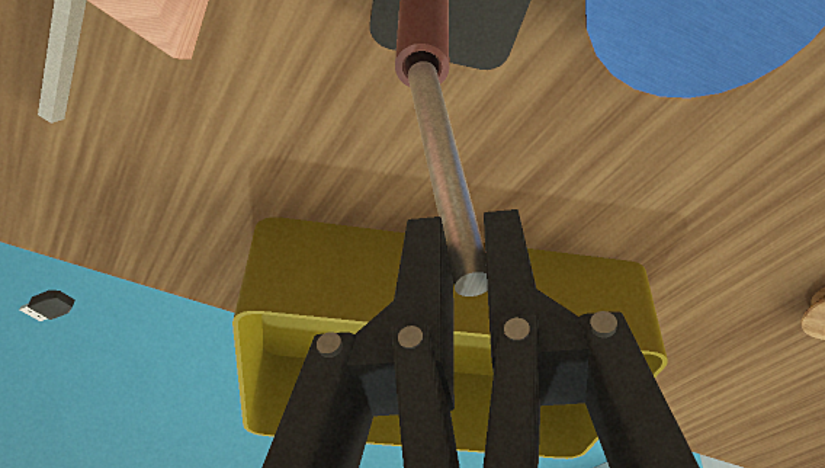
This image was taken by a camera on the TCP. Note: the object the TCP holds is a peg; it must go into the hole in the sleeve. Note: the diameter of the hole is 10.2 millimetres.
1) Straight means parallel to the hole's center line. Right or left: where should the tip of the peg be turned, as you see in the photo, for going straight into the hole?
right
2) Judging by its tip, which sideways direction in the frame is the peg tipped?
Left
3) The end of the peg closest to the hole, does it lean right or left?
It leans left.
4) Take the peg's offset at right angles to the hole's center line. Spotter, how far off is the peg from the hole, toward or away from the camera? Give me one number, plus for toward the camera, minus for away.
-1.0 mm
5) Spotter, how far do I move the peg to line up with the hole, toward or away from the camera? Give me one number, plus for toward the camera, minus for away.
+1.0 mm
